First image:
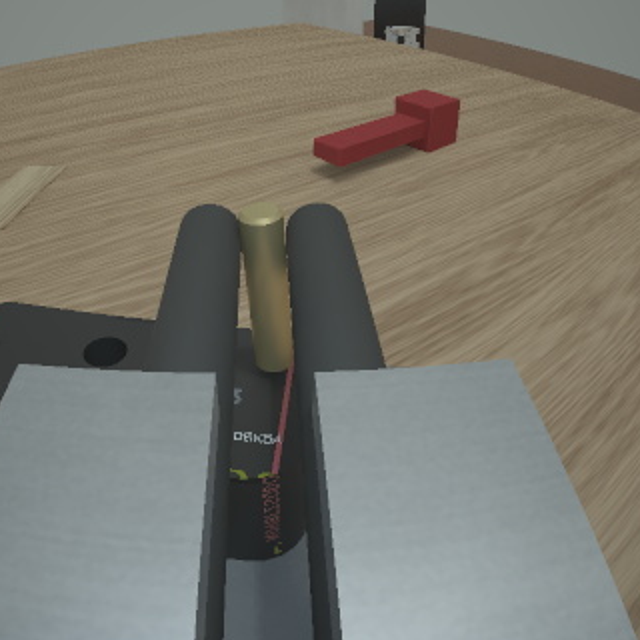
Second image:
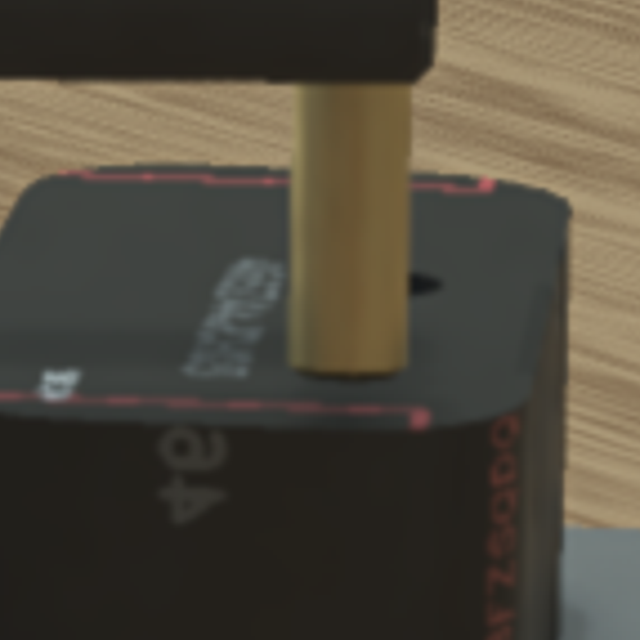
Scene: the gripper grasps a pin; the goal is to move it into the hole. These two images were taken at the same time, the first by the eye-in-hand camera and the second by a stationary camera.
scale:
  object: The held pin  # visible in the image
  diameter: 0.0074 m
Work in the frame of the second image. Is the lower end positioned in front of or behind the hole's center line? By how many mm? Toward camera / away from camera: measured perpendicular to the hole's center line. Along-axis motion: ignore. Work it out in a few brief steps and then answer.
The second image: lower end at [347, 374], hole at [372, 283]
The first image: lower end at [275, 361], hole at [105, 351]
Let g be the gap along the axis, d the offset away from the second image's camera, and s the offset to the right in the second image
s ≈ -1.5 mm
In the second image it looks -5.8 mm out along the axis: 0.98 g + 0.2 d = -5.8
In the first image it looks 31.2 mm across the axis (right is positive): -0.89 d + 0.45 s = 31.2
Solving: g = 1.4 mm, d = -35.8 mm
Final answer: 35.8 mm in front
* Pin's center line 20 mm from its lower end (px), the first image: [266, 278]
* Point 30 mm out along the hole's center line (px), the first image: [77, 227]
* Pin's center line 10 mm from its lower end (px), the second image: [350, 216]
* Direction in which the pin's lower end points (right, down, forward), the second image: [-0.03, 0.97, 0.22]
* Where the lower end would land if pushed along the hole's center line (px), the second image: [347, 398]
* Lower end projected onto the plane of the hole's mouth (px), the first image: [275, 367]
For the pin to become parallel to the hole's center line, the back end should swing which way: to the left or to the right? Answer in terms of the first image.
Right
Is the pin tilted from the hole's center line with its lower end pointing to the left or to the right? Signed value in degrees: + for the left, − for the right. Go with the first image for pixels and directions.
-3
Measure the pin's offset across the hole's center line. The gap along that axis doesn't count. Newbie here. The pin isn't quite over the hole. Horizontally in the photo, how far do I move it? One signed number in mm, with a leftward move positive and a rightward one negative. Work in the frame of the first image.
+33.9 mm
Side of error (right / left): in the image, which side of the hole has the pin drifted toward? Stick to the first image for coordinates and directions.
Right
